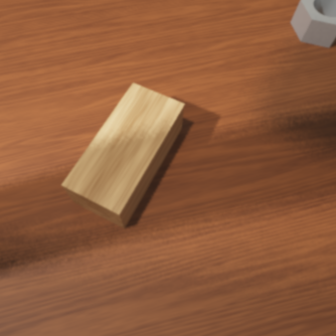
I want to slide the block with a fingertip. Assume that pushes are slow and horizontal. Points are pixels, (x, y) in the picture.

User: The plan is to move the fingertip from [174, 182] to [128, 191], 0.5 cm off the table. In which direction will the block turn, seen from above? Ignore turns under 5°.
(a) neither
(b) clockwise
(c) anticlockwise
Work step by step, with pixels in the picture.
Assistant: In the picture, it goes mostly left.
The center of mass is at [128, 153]. Projected to the push's height, it's at [129, 160].
The push's line passes below the center of mass.
Pushing left, below the center of mass, turns it clockwise.
Answer: b
